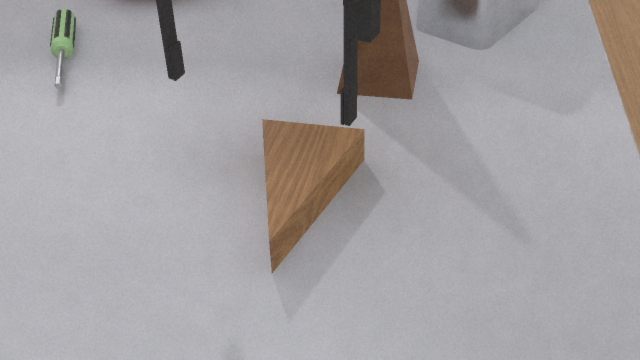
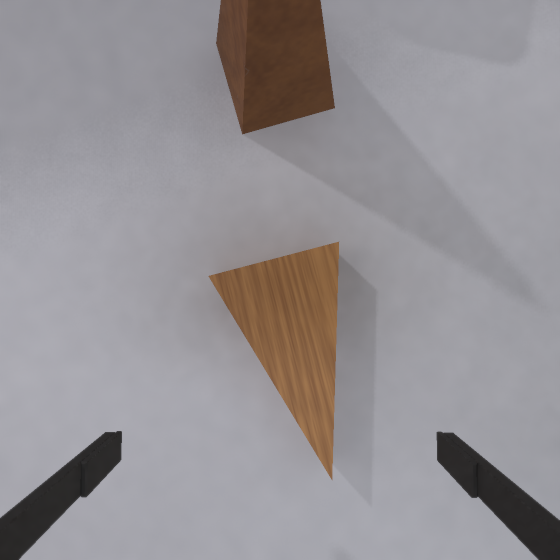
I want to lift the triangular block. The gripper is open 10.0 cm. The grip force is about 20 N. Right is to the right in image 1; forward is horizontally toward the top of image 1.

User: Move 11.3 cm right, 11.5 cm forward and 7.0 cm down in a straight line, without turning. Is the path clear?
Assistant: No
